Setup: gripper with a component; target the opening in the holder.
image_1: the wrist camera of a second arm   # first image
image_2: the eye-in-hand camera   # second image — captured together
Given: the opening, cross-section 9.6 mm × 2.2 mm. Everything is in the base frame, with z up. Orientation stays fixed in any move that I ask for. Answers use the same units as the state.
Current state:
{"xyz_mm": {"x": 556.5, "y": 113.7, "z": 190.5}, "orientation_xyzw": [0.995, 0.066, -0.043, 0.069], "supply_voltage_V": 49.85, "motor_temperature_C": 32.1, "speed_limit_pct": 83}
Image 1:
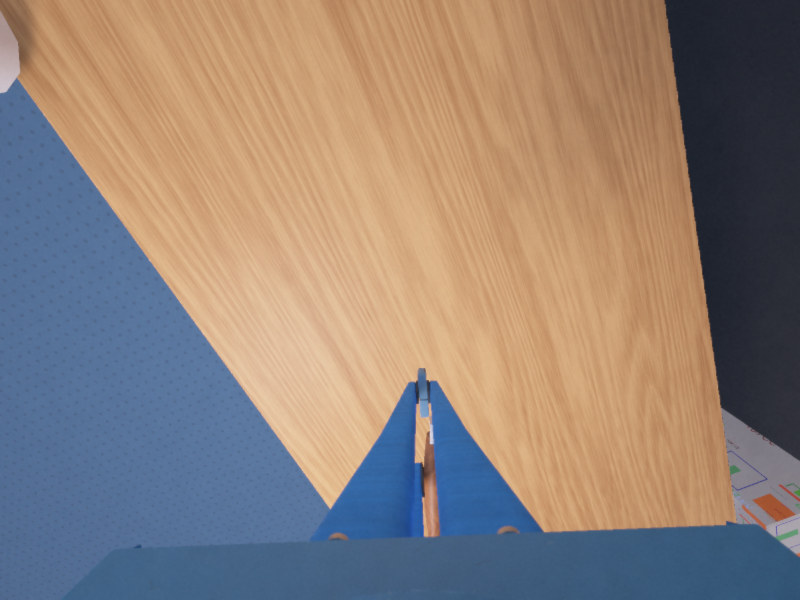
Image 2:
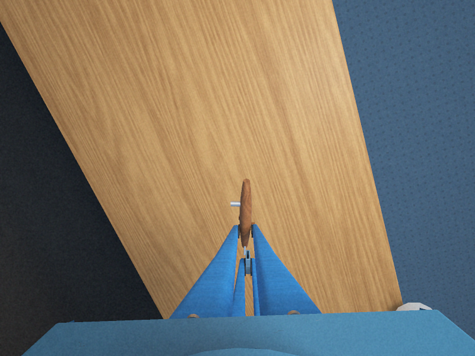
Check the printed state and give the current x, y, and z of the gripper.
{"x": 556.5, "y": 113.7, "z": 190.5}
